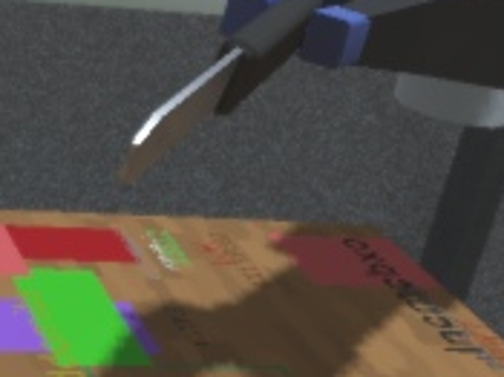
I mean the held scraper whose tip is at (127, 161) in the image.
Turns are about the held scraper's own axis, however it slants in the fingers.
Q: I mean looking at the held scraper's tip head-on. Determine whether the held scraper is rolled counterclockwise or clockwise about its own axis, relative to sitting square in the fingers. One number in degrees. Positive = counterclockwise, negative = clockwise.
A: -13

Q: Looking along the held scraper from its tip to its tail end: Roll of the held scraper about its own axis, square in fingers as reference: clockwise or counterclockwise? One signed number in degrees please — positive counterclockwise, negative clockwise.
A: -13

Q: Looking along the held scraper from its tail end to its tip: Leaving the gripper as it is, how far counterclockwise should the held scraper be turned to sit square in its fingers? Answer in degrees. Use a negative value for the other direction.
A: -13
